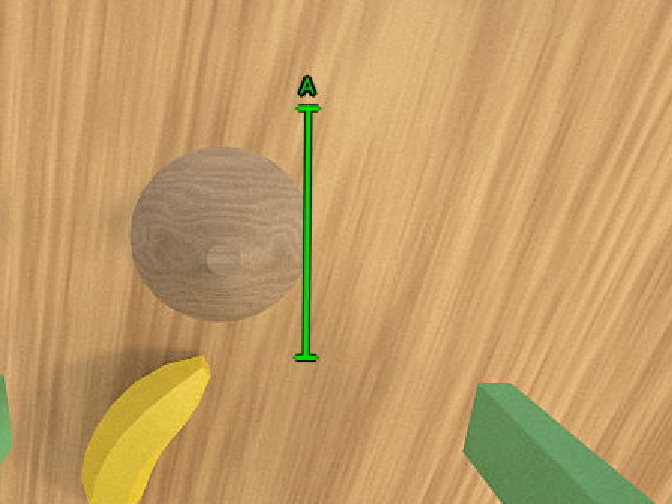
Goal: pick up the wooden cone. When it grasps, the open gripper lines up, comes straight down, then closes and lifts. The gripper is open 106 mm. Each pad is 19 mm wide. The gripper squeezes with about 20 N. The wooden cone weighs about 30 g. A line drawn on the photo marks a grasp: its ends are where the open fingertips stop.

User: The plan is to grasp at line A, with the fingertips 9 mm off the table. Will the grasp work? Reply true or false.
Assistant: false
